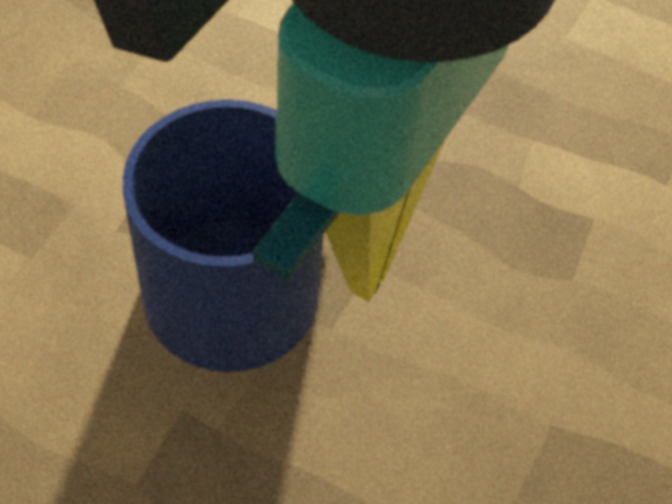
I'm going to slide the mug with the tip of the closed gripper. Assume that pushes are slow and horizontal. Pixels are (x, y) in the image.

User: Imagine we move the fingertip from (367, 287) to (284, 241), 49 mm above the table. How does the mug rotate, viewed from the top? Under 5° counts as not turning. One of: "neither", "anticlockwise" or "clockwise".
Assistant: neither
